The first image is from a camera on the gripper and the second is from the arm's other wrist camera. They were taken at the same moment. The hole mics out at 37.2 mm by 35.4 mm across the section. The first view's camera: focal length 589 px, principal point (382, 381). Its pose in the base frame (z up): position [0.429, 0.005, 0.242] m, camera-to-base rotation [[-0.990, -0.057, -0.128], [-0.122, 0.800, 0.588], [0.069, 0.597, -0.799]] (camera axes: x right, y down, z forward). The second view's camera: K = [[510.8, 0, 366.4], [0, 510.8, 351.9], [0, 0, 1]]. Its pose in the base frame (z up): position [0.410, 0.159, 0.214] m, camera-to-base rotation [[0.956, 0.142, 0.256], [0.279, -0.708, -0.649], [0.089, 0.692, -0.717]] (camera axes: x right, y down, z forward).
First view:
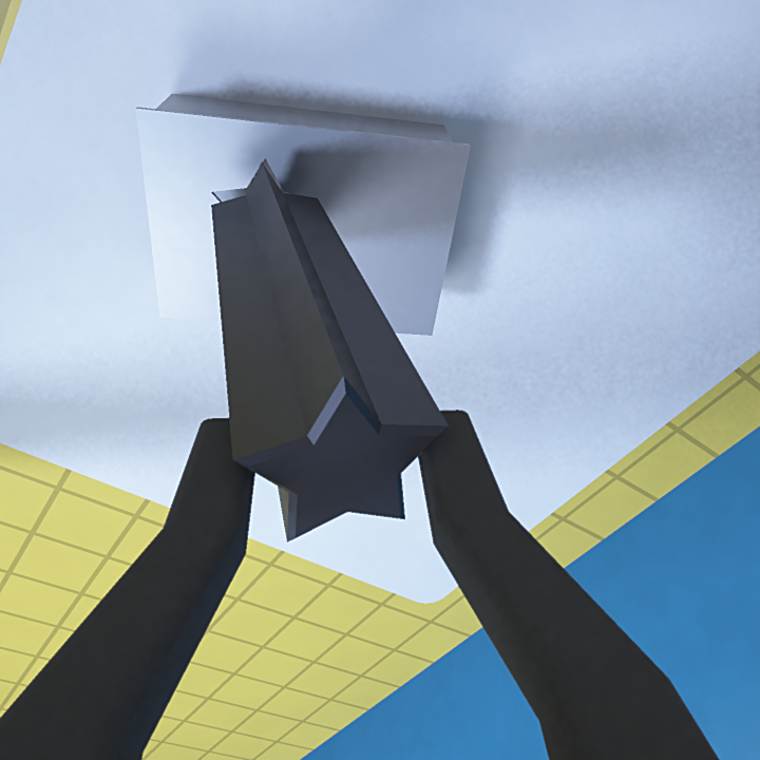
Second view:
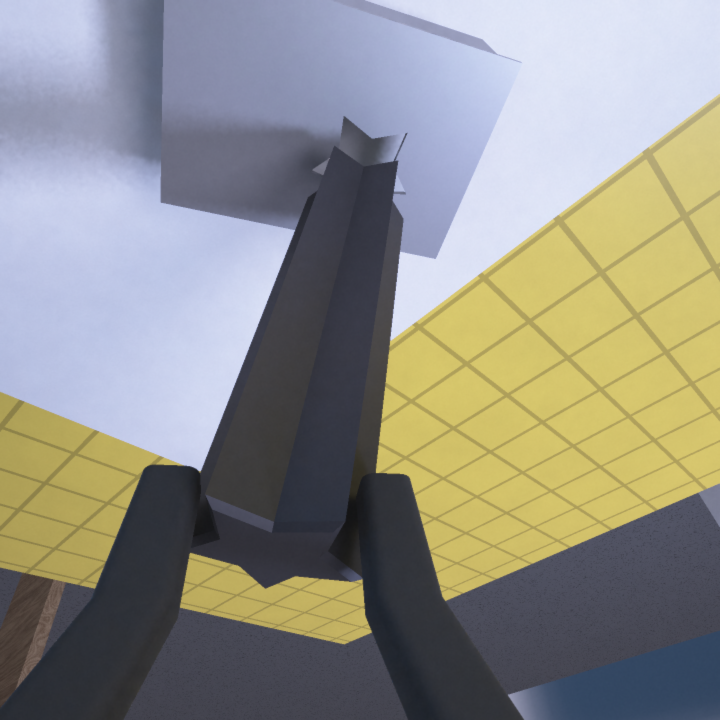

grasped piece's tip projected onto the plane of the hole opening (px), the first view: (269, 204)
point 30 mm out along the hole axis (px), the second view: (371, 208)
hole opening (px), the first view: (264, 213)
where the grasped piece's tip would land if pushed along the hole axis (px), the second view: (356, 176)
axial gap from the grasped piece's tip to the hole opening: 12.3 mm
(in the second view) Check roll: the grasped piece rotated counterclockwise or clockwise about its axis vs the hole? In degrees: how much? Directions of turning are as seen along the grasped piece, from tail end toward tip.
counterclockwise, 6°
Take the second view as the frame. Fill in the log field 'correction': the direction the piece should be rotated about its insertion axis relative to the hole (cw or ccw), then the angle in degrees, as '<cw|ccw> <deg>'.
cw 6
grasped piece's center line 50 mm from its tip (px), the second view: (338, 277)
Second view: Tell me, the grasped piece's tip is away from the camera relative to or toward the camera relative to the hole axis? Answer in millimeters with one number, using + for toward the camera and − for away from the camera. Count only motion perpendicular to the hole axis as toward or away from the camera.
-2.7
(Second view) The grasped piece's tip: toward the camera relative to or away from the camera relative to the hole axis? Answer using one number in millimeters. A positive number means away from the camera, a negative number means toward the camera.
2.7
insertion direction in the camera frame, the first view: [-0.07, -0.60, 0.80]
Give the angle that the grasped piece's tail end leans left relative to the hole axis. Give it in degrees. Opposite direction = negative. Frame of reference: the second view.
11
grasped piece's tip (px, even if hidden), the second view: (359, 192)
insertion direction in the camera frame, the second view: [-0.09, -0.69, 0.72]
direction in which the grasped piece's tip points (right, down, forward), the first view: [-0.26, -0.54, 0.80]
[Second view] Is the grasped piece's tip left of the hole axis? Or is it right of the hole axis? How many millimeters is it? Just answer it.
left, 3.1 mm
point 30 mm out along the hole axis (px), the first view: (256, 248)
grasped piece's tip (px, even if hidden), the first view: (266, 217)
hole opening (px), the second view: (363, 167)
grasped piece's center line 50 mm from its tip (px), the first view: (285, 276)
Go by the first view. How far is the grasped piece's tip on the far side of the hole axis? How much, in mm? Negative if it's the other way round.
-4.0
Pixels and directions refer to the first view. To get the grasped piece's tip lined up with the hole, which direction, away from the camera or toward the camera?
away
